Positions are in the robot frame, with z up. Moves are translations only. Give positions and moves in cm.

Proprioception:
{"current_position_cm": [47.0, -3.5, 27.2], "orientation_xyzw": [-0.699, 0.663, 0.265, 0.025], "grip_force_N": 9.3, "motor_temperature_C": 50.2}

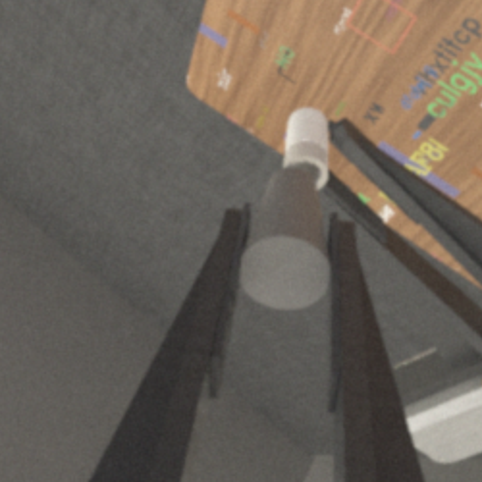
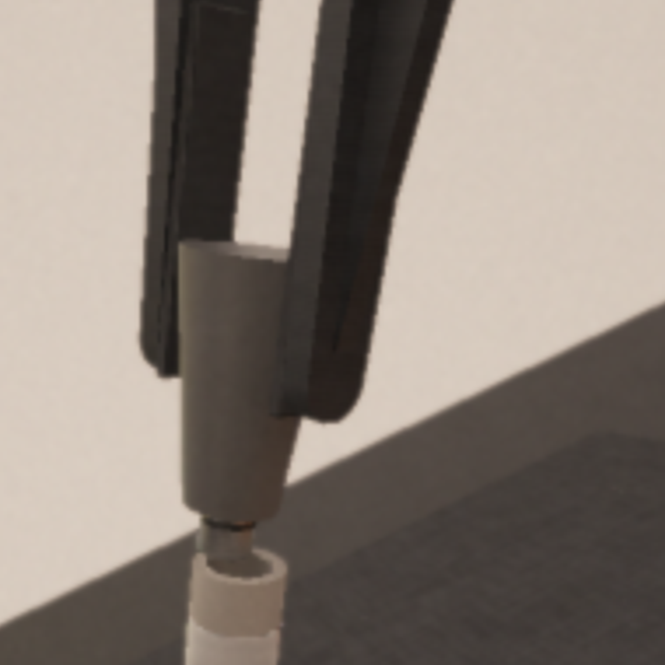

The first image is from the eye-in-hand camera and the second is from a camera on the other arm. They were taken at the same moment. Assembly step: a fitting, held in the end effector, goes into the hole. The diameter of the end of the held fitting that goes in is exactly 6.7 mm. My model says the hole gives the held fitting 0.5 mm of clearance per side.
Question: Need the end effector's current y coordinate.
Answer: -3.5
